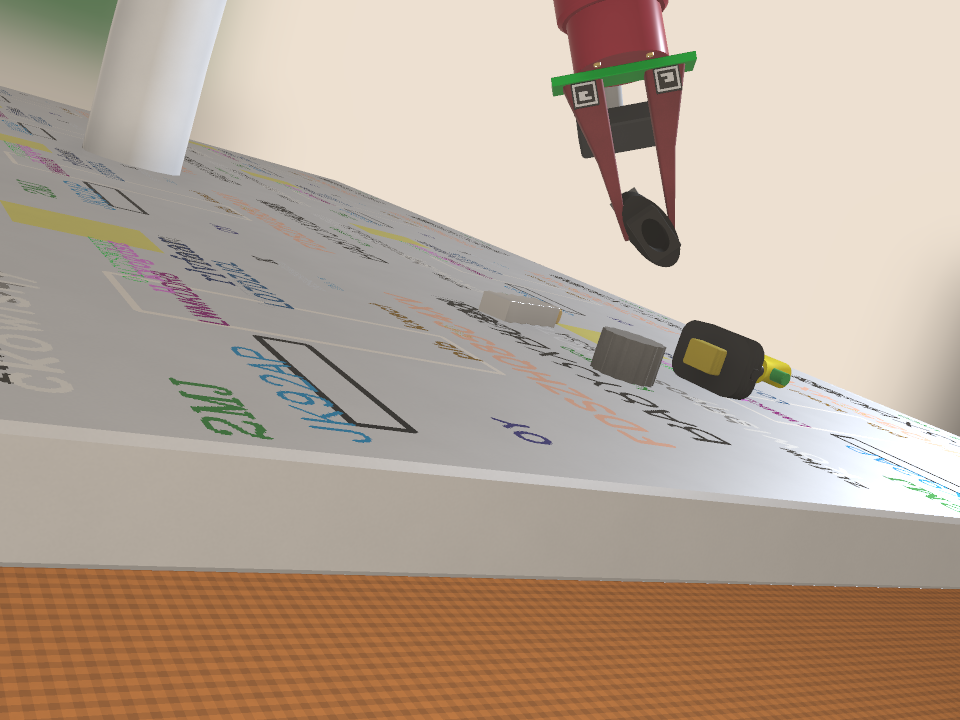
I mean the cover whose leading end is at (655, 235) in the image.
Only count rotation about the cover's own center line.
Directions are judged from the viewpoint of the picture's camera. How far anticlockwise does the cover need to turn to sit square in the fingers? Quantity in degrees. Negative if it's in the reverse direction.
-26
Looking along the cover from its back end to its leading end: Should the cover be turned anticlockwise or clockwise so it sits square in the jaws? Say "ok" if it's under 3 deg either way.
anticlockwise
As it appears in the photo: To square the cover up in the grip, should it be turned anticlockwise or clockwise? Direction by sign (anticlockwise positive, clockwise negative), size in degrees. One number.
-26
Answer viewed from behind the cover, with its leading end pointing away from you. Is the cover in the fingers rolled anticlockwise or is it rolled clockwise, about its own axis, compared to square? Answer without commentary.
clockwise
